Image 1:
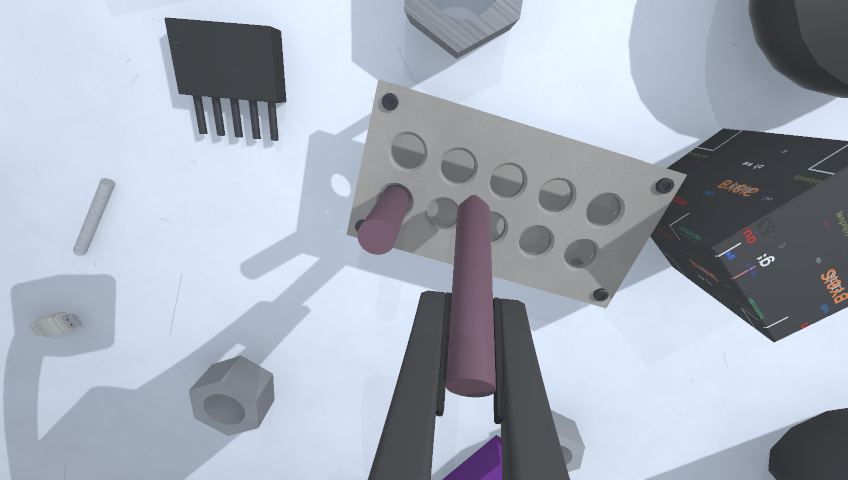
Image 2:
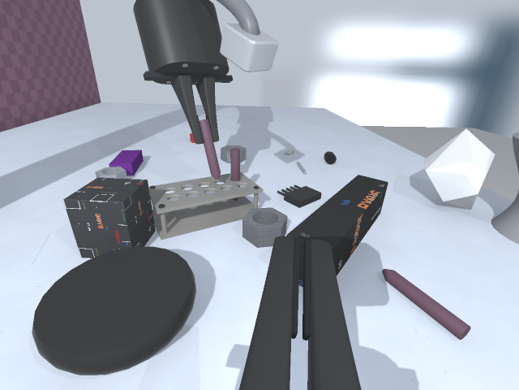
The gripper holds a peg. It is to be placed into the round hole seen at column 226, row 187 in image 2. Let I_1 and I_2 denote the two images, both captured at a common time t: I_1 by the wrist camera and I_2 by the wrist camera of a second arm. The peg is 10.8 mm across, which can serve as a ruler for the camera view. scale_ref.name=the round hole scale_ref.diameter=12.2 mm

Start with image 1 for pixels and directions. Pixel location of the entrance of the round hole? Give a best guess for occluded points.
[457, 167]
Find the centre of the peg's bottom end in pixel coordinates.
[473, 198]
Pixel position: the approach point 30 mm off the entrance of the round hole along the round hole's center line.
[461, 188]
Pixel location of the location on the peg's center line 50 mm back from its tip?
[471, 331]
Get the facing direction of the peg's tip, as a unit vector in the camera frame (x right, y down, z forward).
[0.11, -0.73, 0.68]
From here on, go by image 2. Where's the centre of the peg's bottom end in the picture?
[217, 179]
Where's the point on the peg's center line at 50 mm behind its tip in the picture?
[206, 133]
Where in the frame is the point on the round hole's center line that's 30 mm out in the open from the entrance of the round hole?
[226, 161]
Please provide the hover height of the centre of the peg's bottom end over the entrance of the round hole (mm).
8 mm
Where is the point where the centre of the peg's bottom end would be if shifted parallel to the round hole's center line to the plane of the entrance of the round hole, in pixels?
[217, 186]
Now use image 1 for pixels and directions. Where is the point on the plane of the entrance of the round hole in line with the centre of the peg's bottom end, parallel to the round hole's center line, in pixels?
[472, 192]
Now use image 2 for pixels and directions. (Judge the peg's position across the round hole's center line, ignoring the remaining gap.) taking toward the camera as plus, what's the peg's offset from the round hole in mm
-4 mm
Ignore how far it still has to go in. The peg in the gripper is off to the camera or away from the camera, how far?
Away from the camera, 4 mm.
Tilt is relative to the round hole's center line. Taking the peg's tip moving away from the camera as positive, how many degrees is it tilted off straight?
-21°
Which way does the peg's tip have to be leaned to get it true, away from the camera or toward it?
Away
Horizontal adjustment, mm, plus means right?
10 mm
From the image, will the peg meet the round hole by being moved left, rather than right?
No
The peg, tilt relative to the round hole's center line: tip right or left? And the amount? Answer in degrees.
Right, 12 degrees
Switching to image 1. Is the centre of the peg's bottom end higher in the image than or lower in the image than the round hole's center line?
Lower
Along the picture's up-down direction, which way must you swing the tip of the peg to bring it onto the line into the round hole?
Downward
